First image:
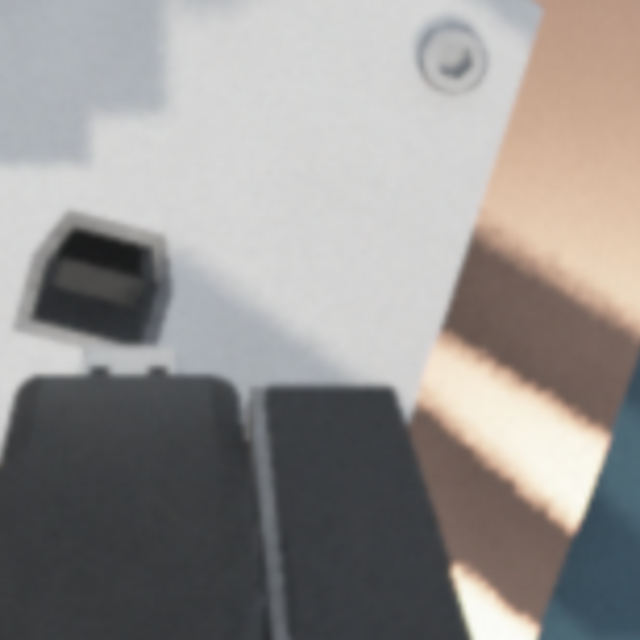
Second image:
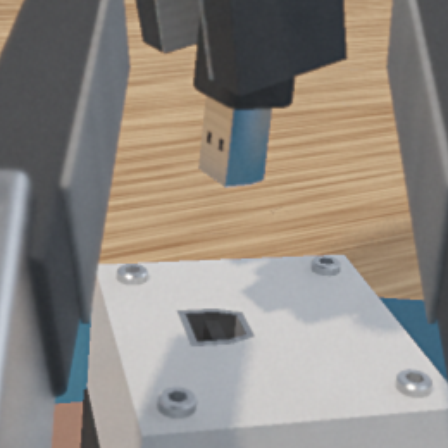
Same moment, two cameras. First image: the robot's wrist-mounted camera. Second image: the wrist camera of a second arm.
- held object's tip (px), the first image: (129, 400)
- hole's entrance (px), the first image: (99, 285)
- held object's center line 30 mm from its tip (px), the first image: (121, 569)
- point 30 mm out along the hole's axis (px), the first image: (95, 416)
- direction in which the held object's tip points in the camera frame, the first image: [0.02, -0.33, 0.94]
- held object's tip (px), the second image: (232, 177)
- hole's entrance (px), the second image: (216, 326)
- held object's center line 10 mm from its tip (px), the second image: (240, 111)
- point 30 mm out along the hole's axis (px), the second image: (232, 138)
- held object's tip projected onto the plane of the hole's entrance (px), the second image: (219, 333)
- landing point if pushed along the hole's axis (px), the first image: (128, 294)

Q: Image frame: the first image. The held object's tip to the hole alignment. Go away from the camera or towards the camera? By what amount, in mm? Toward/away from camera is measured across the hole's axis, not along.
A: towards, 1 mm

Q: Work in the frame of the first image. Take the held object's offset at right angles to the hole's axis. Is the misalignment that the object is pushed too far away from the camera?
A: Yes

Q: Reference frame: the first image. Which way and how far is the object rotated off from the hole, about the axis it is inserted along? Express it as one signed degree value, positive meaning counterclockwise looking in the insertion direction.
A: +15°

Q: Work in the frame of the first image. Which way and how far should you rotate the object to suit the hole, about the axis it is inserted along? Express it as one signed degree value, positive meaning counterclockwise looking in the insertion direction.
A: -15°

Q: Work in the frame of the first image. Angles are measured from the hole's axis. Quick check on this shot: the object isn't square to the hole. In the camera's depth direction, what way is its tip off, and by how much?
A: Away from the camera, 2°

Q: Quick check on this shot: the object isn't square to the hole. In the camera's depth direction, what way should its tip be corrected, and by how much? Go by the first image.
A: Toward the camera, 2°
